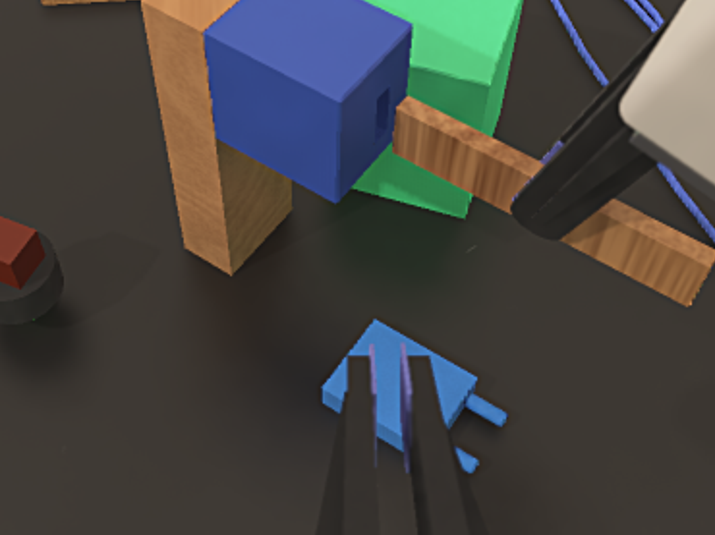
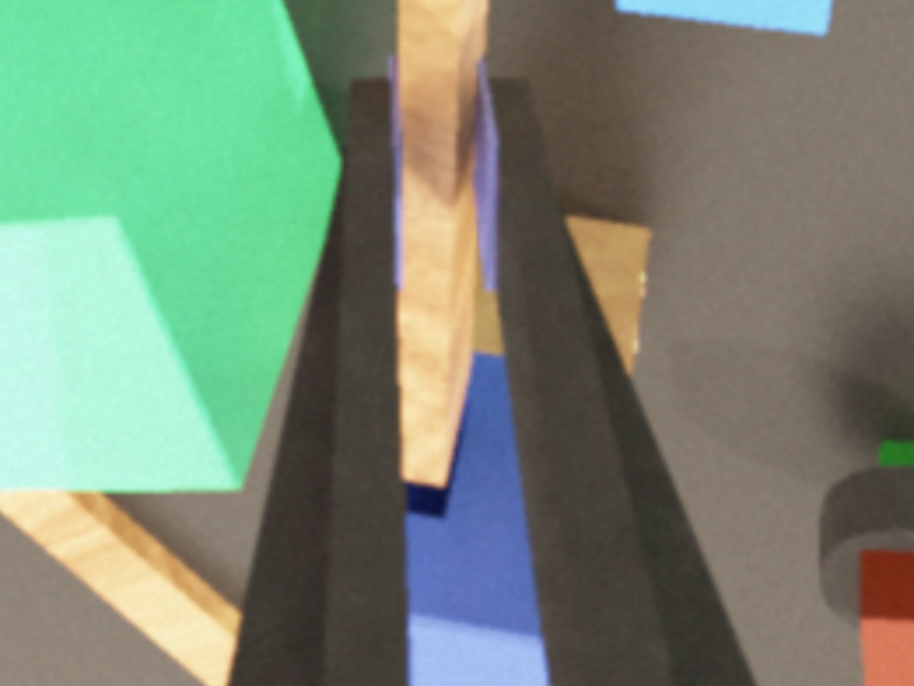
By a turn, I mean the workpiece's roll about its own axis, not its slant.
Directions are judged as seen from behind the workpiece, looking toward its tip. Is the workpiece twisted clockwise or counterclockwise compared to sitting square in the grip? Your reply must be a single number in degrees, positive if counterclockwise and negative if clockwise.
-13
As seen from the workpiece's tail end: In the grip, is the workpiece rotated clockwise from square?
Yes
